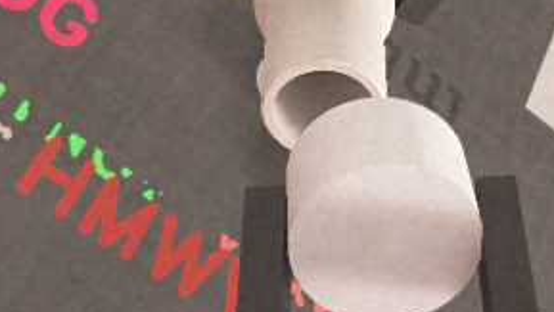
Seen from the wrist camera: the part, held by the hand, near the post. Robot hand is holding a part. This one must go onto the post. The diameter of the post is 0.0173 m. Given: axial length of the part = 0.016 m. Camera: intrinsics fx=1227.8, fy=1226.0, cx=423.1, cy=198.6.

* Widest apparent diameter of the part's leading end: 179 px
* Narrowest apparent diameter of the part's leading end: 150 px
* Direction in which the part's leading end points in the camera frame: [-0.11, -0.55, 0.83]
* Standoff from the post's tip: 14 mm

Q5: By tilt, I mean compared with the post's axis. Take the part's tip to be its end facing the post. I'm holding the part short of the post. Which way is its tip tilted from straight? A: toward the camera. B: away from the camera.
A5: B

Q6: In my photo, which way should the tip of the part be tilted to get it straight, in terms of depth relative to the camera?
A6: Toward the camera
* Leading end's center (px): x=376, y=175
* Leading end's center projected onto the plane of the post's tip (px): x=373, y=107
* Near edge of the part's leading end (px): x=375, y=96
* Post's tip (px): x=324, y=111
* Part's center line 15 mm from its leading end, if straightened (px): x=379, y=258
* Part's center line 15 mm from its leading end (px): x=386, y=242
